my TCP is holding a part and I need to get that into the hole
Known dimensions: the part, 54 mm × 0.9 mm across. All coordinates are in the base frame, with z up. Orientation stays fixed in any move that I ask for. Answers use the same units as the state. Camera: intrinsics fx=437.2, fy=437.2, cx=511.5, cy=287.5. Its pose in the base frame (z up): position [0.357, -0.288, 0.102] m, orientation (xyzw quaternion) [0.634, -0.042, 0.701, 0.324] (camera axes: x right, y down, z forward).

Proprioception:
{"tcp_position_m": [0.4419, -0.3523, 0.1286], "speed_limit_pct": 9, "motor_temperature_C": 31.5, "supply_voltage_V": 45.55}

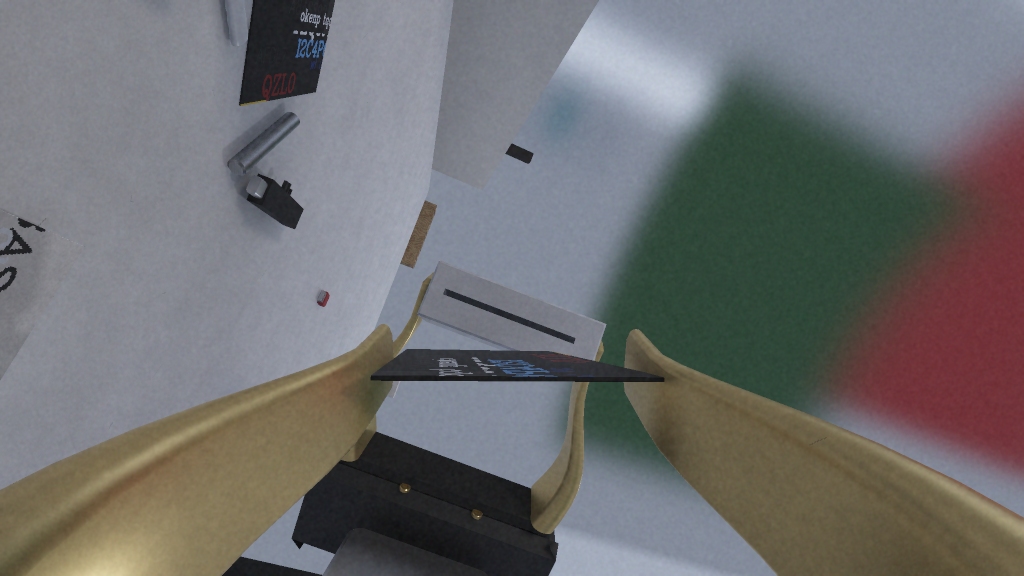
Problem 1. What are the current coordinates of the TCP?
[0.4419, -0.3523, 0.1286]

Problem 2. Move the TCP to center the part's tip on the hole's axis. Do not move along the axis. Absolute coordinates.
[0.4516, -0.3386, 0.1348]
